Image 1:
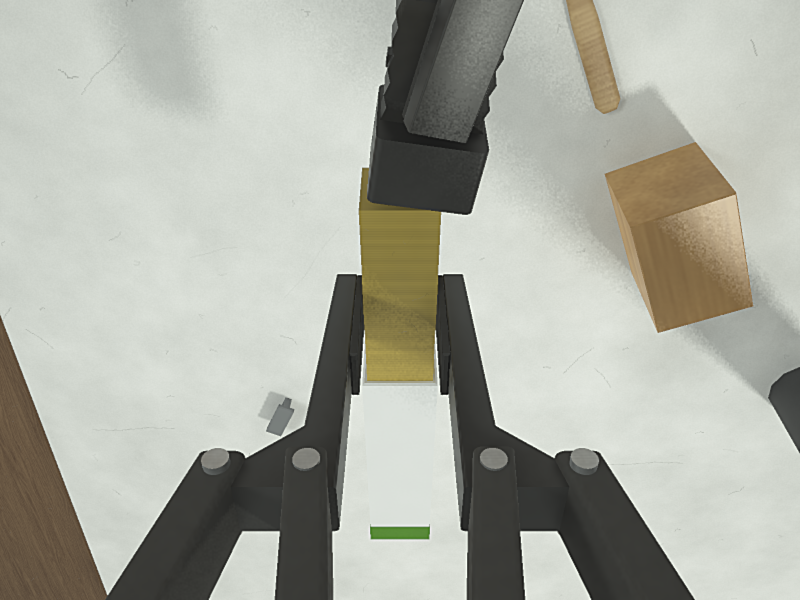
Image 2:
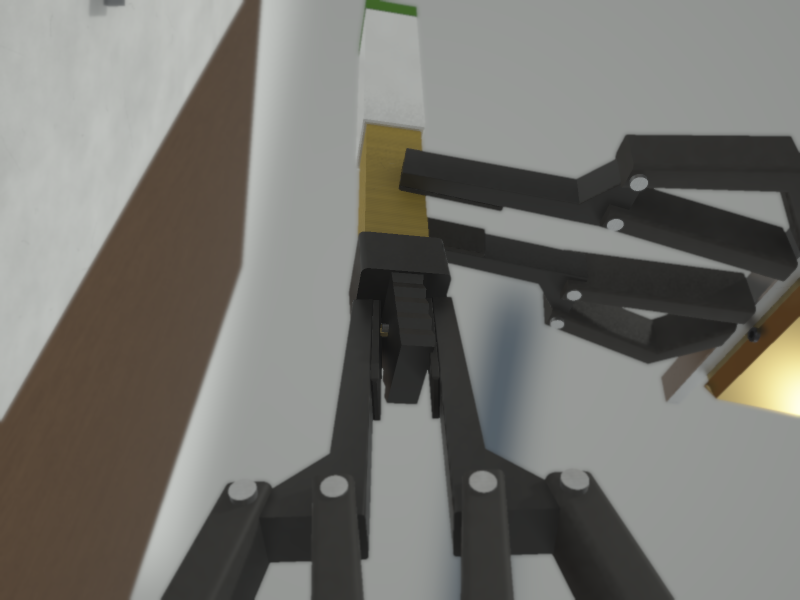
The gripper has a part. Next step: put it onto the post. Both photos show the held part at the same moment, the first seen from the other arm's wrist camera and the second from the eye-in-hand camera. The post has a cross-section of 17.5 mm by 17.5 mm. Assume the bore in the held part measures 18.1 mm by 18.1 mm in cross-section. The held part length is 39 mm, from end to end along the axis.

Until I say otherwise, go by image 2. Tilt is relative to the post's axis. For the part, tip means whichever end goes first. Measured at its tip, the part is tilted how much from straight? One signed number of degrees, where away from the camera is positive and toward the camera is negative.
+8°
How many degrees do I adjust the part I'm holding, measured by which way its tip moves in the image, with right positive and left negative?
4°
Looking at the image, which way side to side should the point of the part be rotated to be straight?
Right
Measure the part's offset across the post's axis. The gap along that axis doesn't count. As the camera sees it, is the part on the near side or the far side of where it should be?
the near side
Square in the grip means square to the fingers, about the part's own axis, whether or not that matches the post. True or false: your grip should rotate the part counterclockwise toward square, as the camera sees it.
True
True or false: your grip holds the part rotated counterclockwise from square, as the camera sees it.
False
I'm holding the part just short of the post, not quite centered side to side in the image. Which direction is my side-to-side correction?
Leftward.
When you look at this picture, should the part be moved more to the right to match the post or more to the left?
left
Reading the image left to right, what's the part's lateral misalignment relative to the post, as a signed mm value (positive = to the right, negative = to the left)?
+0.7 mm
